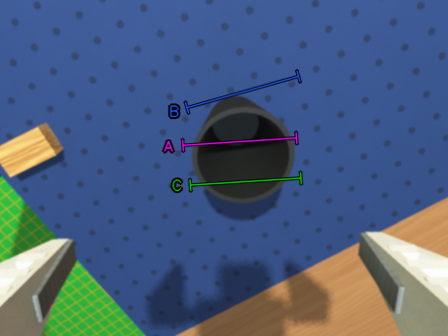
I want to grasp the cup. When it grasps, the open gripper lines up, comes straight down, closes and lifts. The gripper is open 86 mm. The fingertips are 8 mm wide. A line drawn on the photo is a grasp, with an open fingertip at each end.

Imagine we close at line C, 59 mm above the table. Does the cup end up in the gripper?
No.
